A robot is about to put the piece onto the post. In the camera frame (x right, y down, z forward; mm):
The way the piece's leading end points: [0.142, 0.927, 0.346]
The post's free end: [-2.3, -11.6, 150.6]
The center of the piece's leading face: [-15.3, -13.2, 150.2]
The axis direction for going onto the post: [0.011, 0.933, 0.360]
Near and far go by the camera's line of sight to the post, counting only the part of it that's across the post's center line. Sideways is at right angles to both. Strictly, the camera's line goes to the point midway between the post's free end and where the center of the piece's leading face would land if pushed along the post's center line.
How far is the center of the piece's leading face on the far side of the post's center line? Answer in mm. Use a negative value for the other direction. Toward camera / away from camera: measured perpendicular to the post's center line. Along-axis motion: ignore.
+1.1

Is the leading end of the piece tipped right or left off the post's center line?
right

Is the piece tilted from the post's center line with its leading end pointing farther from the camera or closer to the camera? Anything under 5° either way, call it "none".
none

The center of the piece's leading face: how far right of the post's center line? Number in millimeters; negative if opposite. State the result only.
-13.0
